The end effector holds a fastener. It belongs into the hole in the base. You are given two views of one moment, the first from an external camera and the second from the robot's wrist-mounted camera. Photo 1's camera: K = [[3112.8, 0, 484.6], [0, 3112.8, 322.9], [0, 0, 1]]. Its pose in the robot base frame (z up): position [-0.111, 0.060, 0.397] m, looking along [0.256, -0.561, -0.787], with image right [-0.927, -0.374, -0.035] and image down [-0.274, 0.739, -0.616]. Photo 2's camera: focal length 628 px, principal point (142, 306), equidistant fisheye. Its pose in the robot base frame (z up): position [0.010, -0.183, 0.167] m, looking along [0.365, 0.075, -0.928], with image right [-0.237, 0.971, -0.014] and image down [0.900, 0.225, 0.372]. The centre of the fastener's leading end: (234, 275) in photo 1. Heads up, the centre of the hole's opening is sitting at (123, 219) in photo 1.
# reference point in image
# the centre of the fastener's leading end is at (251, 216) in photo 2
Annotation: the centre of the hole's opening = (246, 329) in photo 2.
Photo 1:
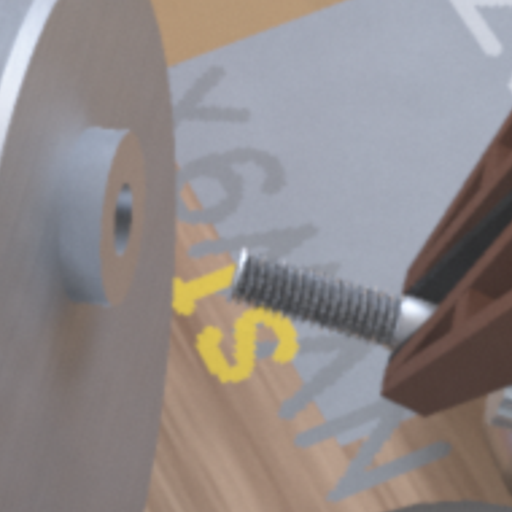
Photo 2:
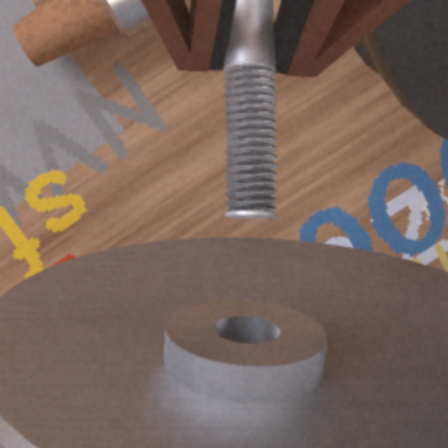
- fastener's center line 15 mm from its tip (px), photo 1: (342, 307)
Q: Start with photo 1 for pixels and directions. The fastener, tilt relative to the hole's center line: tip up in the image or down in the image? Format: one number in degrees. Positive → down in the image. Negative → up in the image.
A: -11
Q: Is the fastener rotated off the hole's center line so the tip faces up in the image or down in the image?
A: up
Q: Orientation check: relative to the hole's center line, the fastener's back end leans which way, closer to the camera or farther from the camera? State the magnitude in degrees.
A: 14 degrees farther
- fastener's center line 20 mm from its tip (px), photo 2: (250, 85)
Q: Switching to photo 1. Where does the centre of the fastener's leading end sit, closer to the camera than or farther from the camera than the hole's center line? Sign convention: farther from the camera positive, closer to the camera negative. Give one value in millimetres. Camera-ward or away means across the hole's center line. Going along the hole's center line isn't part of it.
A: 6.0
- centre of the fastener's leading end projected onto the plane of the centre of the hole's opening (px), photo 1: (129, 264)
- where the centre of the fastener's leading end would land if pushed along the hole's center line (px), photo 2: (244, 307)
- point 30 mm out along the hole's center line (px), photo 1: (348, 241)
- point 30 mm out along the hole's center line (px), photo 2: (259, 113)
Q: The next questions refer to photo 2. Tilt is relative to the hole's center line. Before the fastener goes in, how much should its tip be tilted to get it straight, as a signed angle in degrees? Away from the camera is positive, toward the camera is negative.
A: +18°
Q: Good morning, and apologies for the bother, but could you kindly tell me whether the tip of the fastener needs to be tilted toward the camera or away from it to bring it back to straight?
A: Away
